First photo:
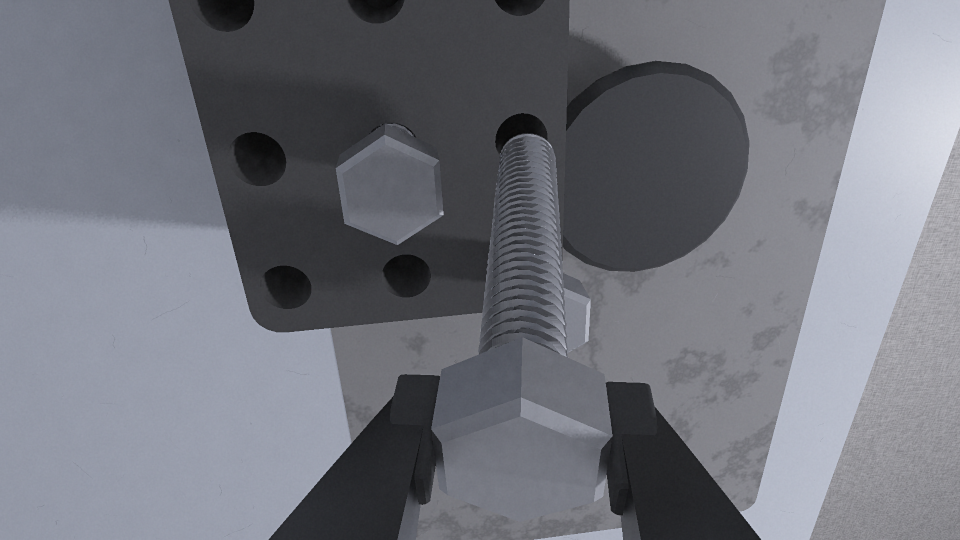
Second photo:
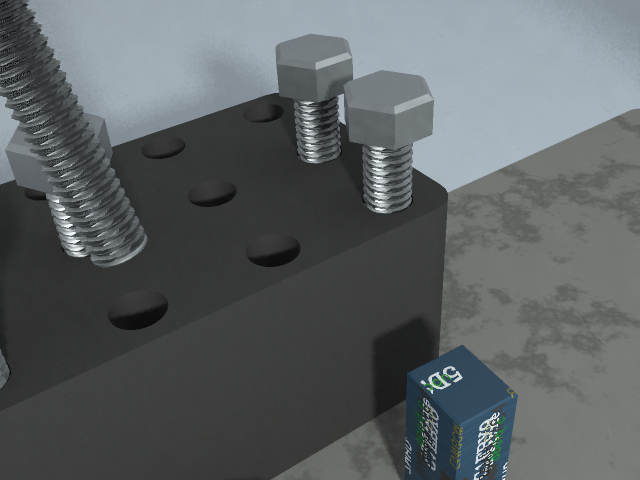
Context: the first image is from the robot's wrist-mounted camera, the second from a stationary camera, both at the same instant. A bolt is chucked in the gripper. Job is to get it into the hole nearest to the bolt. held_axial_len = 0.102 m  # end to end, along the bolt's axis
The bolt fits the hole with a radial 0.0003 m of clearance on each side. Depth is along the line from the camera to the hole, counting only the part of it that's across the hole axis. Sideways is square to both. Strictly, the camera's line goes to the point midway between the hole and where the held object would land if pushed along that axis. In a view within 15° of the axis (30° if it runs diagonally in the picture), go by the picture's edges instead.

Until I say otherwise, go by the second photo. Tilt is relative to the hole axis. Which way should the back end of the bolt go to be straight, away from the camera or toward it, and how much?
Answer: Toward the camera, 9.6 degrees.
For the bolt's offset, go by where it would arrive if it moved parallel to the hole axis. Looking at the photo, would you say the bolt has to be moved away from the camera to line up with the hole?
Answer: No
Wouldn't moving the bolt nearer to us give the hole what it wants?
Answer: Yes
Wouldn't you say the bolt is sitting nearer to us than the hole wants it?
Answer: No
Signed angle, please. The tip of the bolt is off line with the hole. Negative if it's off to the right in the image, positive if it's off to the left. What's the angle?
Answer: -11.2°
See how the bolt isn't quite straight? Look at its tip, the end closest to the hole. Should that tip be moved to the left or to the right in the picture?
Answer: Left
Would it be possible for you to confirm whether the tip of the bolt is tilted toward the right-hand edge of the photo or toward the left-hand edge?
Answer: It is tilted toward the right-hand edge.
